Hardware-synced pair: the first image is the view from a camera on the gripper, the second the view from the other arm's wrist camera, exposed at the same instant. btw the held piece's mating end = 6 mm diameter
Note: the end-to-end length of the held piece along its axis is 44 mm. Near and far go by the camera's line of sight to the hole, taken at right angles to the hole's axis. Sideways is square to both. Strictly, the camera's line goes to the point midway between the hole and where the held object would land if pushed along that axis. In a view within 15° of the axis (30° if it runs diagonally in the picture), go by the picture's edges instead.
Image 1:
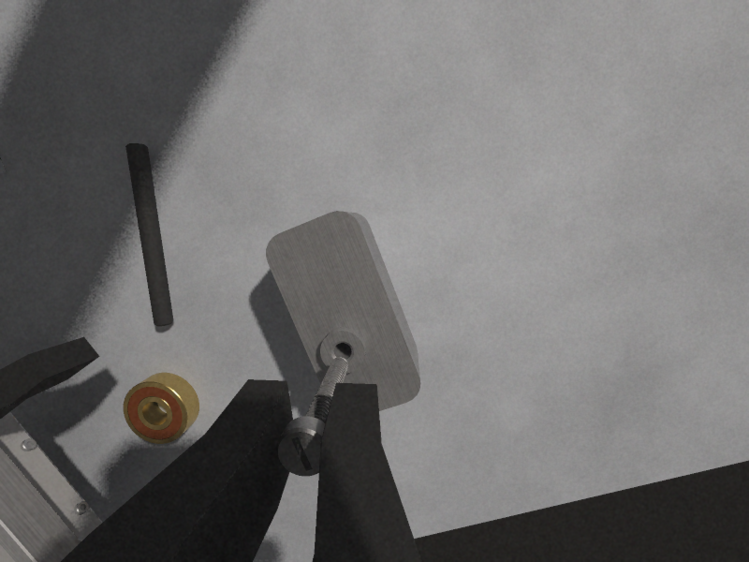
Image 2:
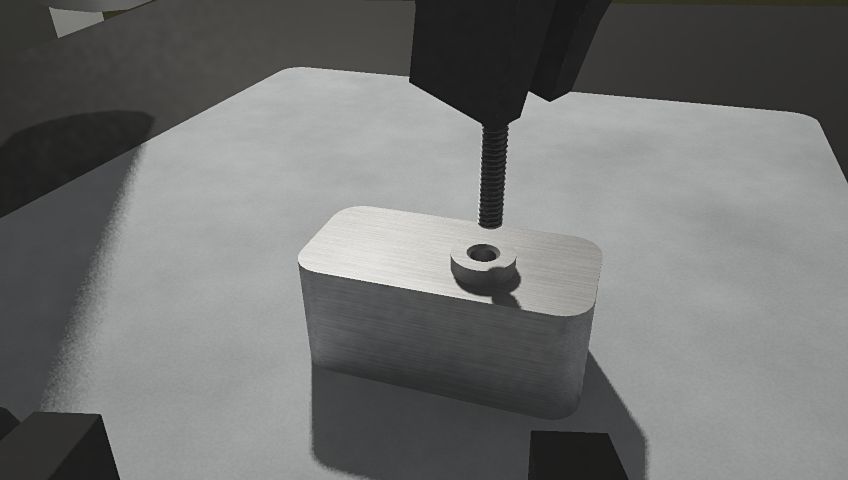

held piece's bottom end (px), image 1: [340, 364]
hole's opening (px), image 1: [342, 352]
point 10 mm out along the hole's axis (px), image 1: [337, 363]
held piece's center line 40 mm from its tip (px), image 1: [307, 441]
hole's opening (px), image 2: [483, 252]
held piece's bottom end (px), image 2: [489, 223]
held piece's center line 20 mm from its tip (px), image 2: [494, 144]
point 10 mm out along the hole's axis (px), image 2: [484, 216]
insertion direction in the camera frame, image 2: [0.01, 0.86, 0.51]
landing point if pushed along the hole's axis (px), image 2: [488, 253]
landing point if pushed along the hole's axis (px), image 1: [344, 355]
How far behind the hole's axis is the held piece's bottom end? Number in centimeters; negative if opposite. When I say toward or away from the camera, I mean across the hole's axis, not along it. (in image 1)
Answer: 0.08
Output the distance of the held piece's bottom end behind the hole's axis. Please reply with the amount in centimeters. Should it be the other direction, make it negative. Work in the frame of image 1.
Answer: 0.08
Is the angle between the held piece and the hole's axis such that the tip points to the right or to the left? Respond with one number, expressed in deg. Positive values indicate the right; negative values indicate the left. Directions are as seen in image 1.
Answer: 0
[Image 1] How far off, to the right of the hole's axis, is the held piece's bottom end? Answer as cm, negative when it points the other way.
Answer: 0.10
